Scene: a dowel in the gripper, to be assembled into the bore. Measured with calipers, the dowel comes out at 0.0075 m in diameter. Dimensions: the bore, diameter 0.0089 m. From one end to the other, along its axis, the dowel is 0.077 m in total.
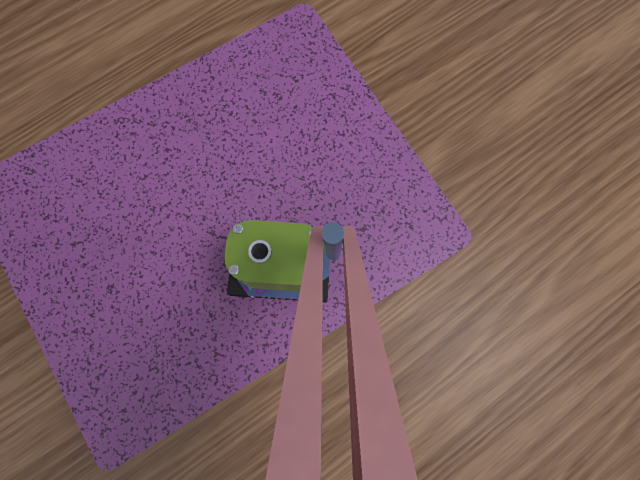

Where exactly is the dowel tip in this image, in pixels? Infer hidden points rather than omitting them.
(333, 253)

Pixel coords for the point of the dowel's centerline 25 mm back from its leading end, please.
(333, 248)

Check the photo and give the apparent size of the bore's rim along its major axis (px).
17

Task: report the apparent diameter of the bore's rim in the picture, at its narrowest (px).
17

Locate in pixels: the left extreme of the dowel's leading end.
(326, 253)

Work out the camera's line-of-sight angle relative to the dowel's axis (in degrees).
5

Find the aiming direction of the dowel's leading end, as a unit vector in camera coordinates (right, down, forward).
[0.04, 0.12, 0.99]

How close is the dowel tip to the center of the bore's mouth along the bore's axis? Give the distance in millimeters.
Hard to tell from nearly end-on: roughly 0 to 13 mm. A look from the side would settle it.

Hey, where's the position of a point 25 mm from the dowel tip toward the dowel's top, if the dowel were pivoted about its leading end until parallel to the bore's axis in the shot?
(335, 243)

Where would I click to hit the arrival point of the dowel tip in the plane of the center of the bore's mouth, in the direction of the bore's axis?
(333, 253)

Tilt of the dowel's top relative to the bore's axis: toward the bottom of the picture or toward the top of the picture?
down

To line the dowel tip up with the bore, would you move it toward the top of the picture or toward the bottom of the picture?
up

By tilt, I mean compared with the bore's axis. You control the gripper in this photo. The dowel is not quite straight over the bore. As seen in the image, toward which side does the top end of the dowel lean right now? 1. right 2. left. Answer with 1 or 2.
2

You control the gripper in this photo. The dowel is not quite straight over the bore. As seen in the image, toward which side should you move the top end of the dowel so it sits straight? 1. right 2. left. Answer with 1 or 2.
1

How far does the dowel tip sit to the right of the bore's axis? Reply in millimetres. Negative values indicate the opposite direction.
+38

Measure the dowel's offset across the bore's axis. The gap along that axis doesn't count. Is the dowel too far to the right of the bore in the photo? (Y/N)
Y
